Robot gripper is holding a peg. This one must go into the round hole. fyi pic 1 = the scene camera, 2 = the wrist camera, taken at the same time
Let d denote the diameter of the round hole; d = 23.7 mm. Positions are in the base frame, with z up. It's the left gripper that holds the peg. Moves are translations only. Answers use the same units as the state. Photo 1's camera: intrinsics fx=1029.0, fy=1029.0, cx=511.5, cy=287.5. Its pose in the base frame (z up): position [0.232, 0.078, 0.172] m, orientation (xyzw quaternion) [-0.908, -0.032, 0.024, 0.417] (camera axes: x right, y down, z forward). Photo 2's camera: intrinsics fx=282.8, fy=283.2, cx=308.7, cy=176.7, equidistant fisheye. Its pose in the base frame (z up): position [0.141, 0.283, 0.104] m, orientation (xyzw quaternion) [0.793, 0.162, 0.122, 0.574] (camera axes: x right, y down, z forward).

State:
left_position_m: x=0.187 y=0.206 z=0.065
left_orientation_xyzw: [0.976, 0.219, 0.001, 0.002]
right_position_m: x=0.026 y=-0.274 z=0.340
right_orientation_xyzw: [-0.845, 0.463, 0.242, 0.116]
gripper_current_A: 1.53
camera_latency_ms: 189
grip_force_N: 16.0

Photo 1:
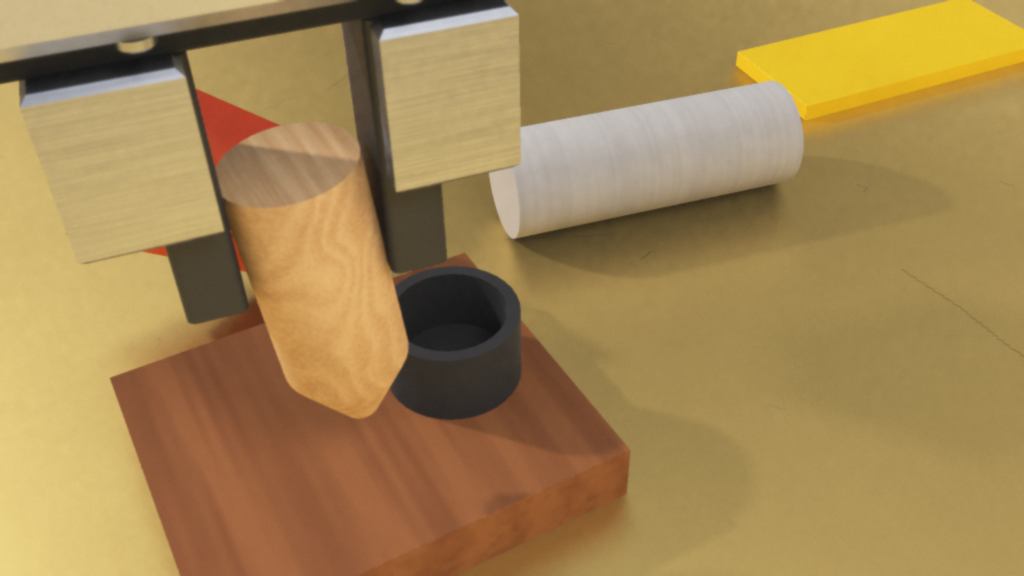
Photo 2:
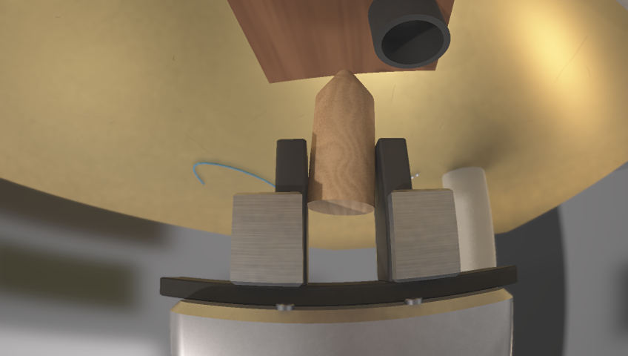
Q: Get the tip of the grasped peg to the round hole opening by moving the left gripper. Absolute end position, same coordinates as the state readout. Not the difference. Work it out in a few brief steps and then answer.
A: Now at x=0.187 y=0.206 z=0.065
Move by x=0.013 y=0.027 z=0.000
x: 0.187 + 0.013 = 0.200
y: 0.206 + 0.027 = 0.233
z: 0.065 + 0.000 = 0.065
Final answer: x=0.200 y=0.233 z=0.065
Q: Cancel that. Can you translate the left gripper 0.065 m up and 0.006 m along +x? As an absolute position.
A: x=0.193 y=0.206 z=0.130
